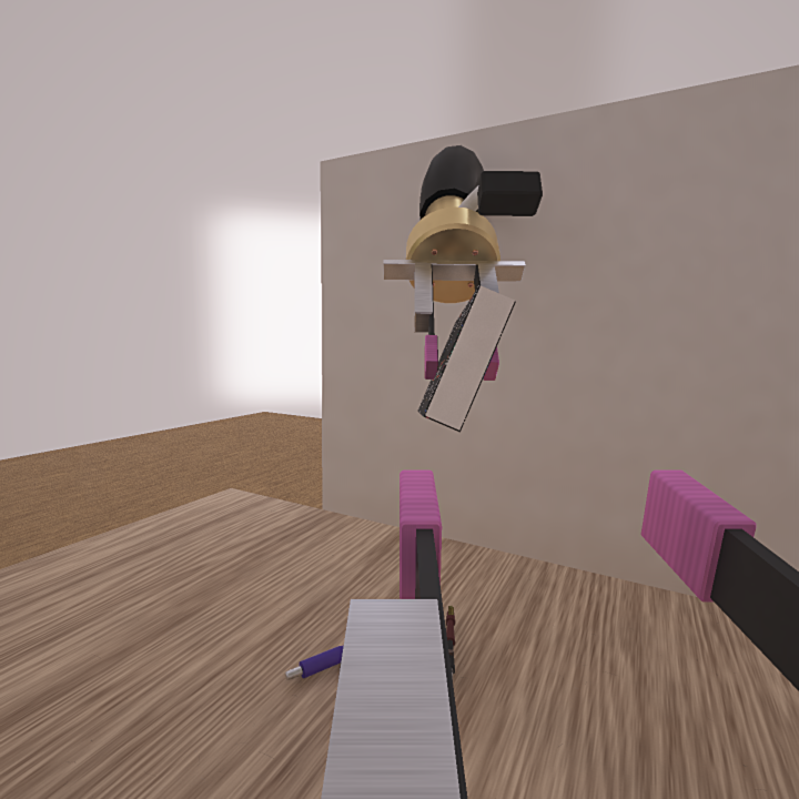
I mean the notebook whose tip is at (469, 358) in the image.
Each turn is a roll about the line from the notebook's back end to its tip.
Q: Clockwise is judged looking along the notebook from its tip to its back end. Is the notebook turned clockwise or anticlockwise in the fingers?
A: clockwise
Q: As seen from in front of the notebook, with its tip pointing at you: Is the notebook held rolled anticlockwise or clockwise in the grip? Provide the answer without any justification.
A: clockwise
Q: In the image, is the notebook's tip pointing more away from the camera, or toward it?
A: toward
